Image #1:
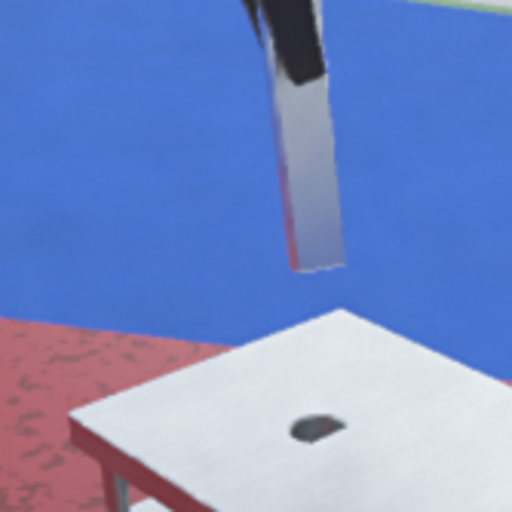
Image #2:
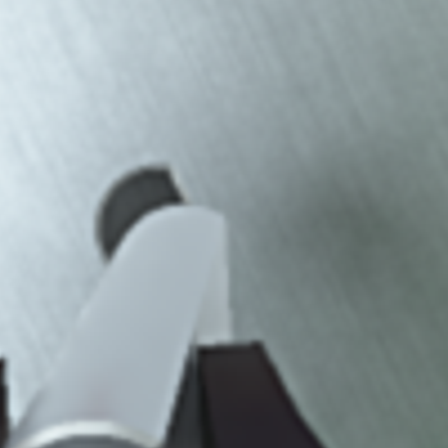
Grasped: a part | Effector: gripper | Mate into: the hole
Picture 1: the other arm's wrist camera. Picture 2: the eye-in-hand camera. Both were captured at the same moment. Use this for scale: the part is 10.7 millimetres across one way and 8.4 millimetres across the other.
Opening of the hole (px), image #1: [318, 428]
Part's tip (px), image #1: [318, 265]
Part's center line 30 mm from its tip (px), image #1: [299, 104]
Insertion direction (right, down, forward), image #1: [-0.03, 0.90, 0.44]
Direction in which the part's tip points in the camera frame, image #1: [0.05, 0.92, 0.38]
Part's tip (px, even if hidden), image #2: [186, 276]
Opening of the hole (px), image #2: [158, 228]
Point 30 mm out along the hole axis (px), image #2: [165, 275]
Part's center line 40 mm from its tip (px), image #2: [135, 428]
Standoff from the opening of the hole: 35.5 mm
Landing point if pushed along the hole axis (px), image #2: [174, 220]
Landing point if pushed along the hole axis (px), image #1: [324, 431]

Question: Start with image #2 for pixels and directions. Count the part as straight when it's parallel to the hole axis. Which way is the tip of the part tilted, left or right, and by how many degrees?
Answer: Right, 6 degrees

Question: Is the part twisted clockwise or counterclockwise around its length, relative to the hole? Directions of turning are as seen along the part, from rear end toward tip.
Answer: Clockwise

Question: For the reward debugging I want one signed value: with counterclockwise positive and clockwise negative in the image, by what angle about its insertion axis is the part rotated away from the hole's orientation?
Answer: -22°

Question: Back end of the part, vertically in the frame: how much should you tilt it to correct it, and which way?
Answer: 3°, up

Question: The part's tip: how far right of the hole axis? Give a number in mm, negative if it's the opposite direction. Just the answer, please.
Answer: 1.4

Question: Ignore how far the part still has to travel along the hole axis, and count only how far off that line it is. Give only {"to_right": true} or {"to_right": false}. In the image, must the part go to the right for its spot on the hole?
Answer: {"to_right": false}

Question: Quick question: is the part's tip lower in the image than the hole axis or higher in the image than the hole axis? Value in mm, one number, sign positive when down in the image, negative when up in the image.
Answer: -0.8

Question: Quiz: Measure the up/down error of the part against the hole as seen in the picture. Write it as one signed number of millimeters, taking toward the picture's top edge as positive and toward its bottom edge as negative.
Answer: +0.8 mm
